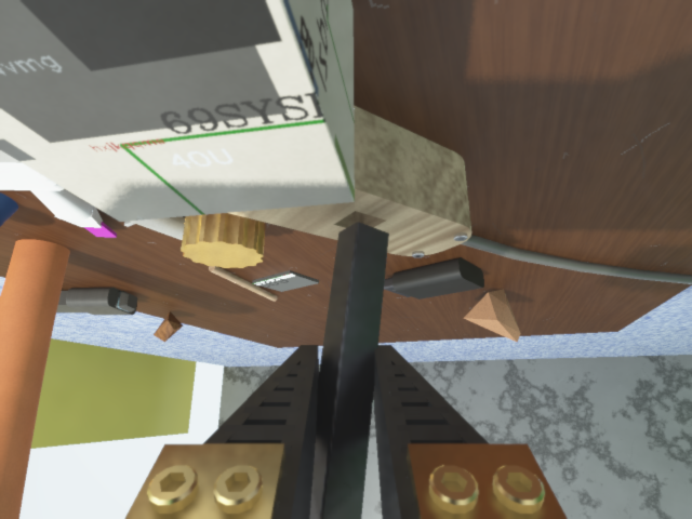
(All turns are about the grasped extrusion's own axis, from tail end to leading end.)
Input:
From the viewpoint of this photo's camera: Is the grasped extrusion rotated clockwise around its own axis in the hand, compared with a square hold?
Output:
Yes
